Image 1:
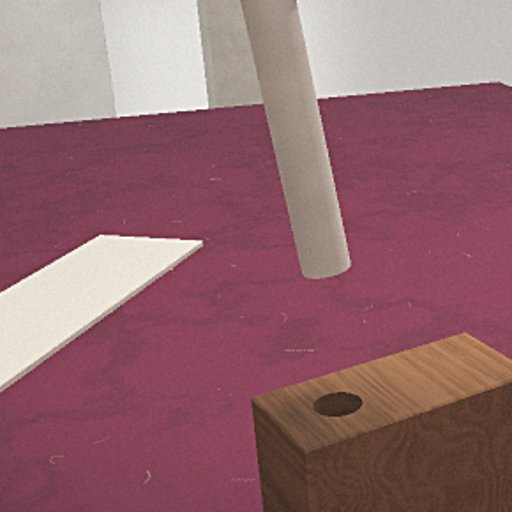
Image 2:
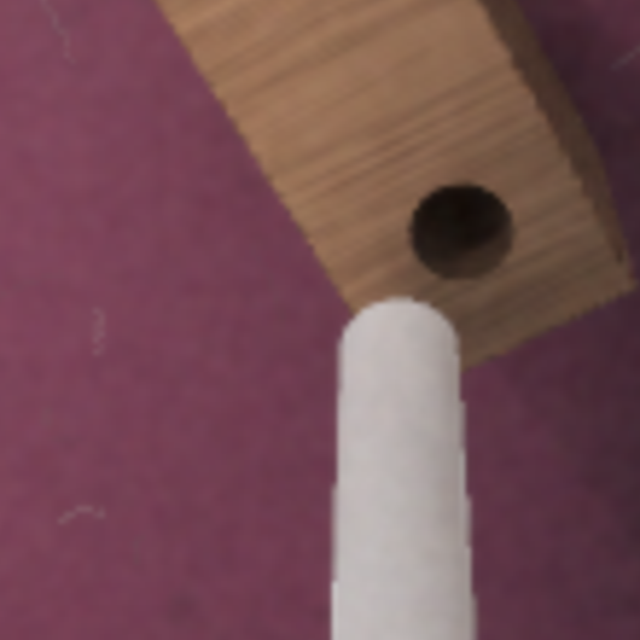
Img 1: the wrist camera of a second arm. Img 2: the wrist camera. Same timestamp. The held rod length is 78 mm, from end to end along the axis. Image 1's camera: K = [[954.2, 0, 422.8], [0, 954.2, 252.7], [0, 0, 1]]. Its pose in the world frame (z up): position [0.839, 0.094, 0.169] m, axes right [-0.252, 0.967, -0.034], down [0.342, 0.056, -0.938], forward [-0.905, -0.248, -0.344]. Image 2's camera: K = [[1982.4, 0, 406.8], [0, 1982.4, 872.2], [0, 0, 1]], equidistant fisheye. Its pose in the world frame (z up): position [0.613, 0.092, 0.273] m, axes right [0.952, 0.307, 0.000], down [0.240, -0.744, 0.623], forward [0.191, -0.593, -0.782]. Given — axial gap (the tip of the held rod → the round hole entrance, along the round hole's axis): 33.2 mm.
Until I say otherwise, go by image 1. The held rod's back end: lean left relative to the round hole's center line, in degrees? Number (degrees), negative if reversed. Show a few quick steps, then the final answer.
Tip at [326, 268]
50 mm back along its center line: [282, 63]
If it were straight, that would be at [311, 60]
The difference has a component of 29.1 px left
At about 4.5 px/mm, that's 29.1 / 4.5 = 6.5 mm
Its back end leans asin(6.5 / 50) = 7° that way, so its tip points right
So: 7
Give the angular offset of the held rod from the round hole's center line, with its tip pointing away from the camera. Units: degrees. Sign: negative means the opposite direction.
0
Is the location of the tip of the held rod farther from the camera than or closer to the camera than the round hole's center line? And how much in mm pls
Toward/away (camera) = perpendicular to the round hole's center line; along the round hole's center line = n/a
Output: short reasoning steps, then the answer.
Image 1: tip at [326, 268], round hole at [337, 404]
Image 2: tip at [399, 350], round hole at [461, 232]
Let g be the gap along the axis, d the offset away from image 1's camera, and s the offset to the right in image 1
s ≈ -0.3 mm
In image 1 it looks 32.6 mm out along the axis: 0.88 g + 0.48 d = 32.6
In image 2 it looks -7.2 mm across the axis (right is positive): -1.0 d + 0.02 s = -7.2
Solving: g = 33.1 mm, d = 7.2 mm
So: 7.2 mm farther
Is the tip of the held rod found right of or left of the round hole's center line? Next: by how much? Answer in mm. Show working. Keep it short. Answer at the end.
Tip at [326, 268], round hole at [337, 404]
Gap along the axis ≈ 33.2 mm
Pushed straight in, it lands at [335, 390]
Its miss has a component of 1.3 px left
Scale that way ≈ 4.01 px/mm
Offset = 1.3 / 4.01 = 0.3 mm
So: 0.3 mm left
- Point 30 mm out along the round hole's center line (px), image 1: [329, 291]
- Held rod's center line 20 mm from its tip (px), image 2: [400, 459]
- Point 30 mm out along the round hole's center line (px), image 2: [468, 331]
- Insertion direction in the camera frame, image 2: [0.00, -0.62, 0.78]
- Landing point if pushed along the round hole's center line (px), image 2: [400, 238]
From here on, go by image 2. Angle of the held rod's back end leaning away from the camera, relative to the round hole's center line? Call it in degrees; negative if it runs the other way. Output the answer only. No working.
7
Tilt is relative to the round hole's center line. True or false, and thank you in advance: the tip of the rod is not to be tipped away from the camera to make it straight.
False
